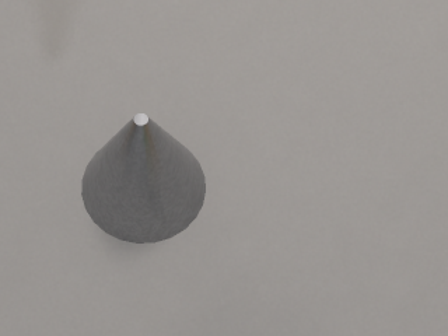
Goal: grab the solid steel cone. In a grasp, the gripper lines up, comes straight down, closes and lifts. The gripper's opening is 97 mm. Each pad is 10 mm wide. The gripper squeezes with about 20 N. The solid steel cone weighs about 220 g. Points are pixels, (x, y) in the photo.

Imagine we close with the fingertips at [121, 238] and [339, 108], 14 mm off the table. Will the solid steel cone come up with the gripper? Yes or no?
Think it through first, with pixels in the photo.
Way in: clear.
The fingers overlap it by 5 mm from their tips.
They only catch its edge, so the first finger pushes it aside.
Answer: No
